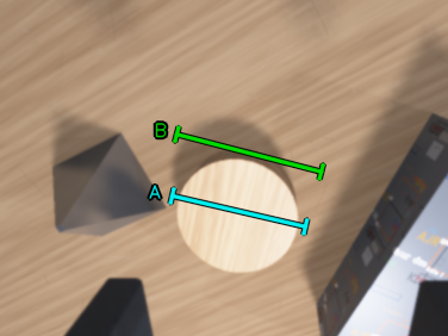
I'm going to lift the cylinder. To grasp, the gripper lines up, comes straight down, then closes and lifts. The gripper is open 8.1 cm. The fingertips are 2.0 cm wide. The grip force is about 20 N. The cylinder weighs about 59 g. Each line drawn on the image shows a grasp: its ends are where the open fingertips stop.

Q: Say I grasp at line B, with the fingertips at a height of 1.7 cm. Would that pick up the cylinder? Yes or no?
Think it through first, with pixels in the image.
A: Open fingertips: (176, 134) and (321, 171)
Way in: clear.
The fingers overlap it by 1.0 cm from their tips.
They meet a corner or a slope.
That's too steep for friction to hold.
Answer: No
